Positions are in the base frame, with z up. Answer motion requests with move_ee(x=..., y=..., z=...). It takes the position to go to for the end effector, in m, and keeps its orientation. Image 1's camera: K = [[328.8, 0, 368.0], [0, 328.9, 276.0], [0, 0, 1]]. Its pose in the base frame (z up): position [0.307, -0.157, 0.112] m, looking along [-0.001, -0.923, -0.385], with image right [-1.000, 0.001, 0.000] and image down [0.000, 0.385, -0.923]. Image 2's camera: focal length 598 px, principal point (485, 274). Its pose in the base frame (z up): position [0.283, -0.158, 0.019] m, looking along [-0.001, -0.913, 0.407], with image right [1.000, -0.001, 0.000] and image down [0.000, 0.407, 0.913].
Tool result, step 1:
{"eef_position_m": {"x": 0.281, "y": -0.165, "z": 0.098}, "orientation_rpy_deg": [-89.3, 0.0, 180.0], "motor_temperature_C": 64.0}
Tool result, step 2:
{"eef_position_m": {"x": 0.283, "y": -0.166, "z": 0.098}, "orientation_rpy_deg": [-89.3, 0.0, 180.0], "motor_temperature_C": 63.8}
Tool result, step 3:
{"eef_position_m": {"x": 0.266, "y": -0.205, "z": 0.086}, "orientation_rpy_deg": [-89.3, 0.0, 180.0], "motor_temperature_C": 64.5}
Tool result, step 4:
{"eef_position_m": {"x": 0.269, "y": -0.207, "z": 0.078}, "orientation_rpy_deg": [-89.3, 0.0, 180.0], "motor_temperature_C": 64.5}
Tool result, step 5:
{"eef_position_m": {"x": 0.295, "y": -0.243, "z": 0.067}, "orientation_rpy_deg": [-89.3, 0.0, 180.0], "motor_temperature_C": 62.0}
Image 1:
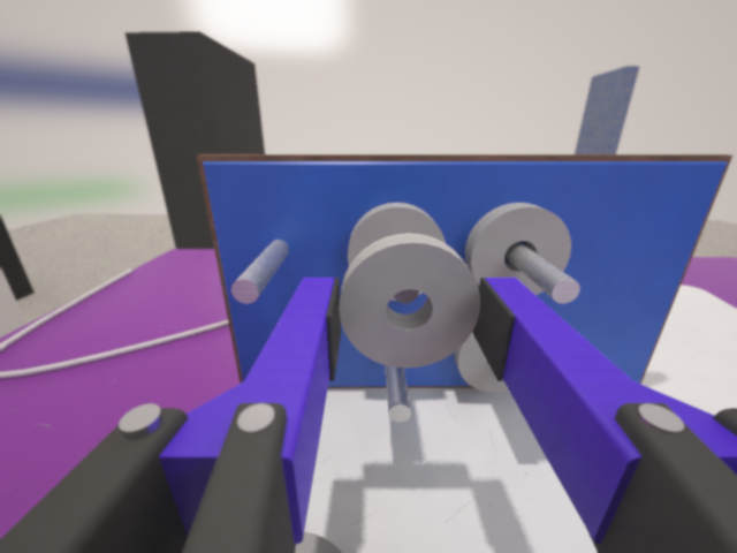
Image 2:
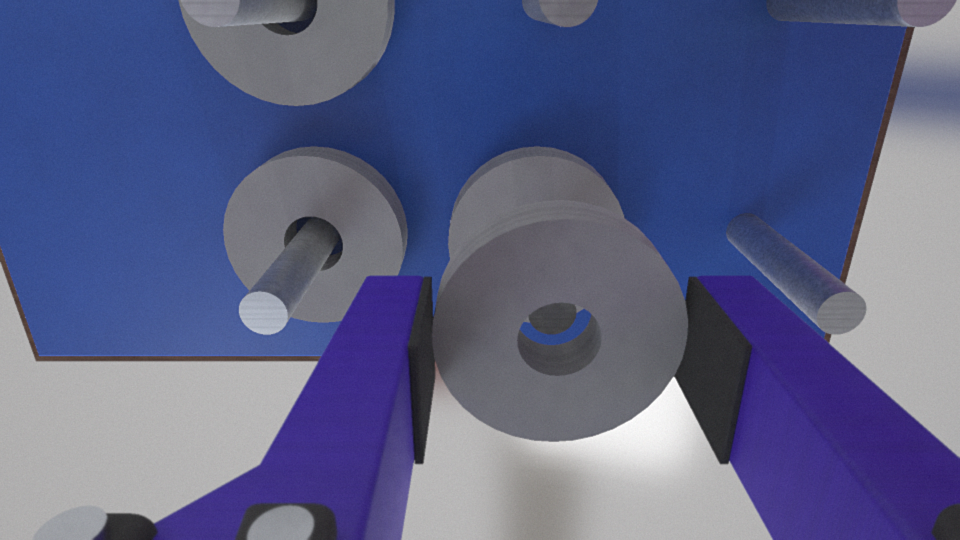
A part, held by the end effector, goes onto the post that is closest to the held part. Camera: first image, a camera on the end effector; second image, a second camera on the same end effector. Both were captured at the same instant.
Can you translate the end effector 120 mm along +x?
move_ee(x=0.415, y=-0.243, z=0.067)
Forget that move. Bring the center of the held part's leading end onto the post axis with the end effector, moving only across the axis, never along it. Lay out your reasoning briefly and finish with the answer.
Now at {"x": 0.295, "y": -0.243, "z": 0.067}
Move by {"x": 0.000, "y": 0.000, "z": 0.001}
x: 0.295 + 0.000 = 0.295
y: -0.243 + 0.000 = -0.243
z: 0.067 + 0.001 = 0.068
Answer: move_ee(x=0.295, y=-0.243, z=0.068)
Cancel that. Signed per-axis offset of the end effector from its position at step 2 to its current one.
{"x": 0.012, "y": -0.077, "z": -0.031}
